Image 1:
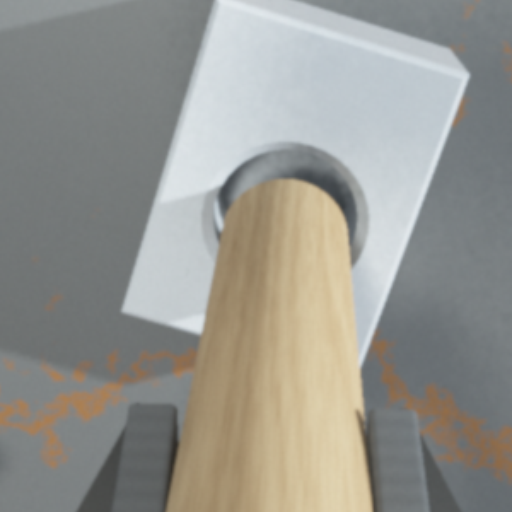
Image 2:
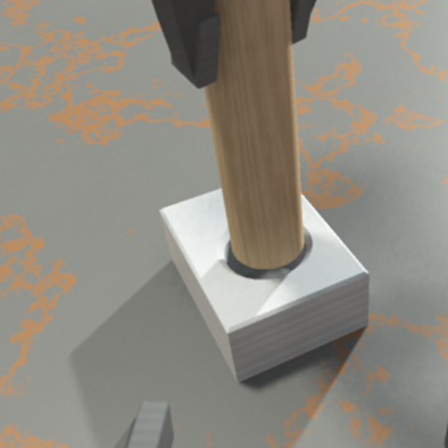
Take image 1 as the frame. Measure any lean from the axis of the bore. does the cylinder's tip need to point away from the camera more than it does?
yes
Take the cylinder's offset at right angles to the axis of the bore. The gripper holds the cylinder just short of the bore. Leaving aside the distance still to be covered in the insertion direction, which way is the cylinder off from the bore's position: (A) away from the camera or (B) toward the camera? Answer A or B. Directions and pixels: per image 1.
A
